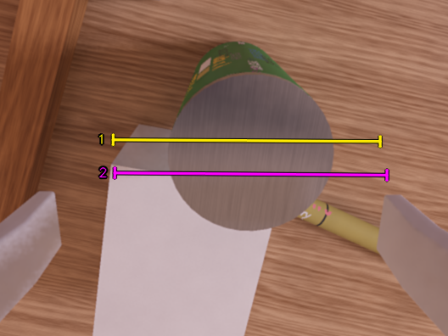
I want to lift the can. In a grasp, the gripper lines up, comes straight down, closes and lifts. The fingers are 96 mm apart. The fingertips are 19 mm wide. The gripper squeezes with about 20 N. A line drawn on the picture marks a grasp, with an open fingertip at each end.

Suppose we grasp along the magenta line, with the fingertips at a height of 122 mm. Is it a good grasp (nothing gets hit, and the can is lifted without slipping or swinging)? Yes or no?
Yes
